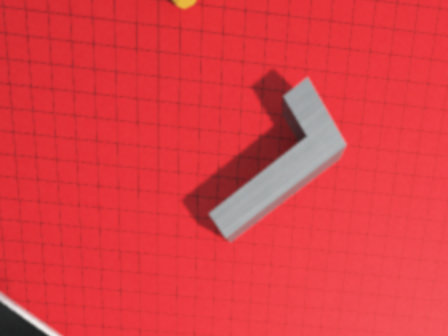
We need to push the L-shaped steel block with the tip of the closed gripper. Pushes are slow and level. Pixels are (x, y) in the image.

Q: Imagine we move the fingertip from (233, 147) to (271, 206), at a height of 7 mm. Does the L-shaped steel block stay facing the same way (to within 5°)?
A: No.
